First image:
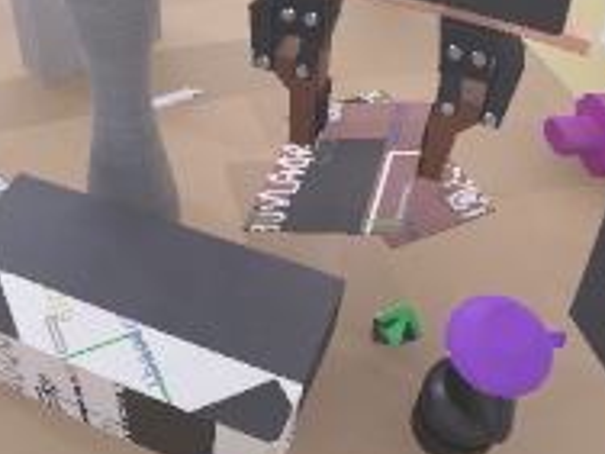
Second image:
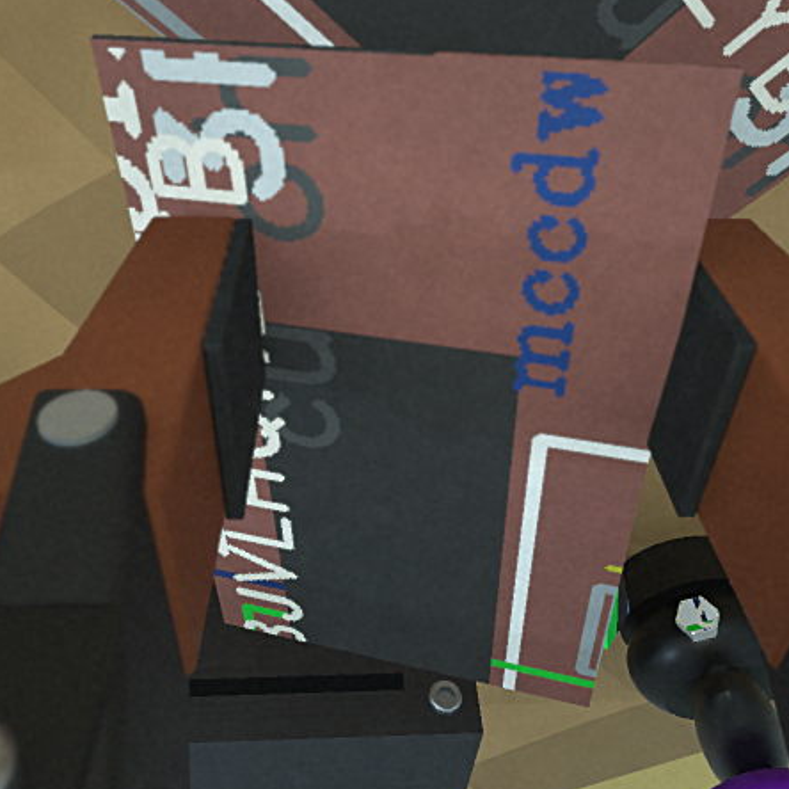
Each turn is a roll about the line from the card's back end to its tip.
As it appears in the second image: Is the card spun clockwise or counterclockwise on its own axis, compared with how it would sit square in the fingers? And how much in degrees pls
16° clockwise

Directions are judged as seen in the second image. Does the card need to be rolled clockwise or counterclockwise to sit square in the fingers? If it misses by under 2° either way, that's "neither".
counterclockwise

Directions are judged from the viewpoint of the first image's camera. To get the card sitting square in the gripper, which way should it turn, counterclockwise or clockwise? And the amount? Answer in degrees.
16° clockwise

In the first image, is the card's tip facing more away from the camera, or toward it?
toward

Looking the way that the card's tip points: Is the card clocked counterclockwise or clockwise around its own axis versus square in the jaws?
clockwise
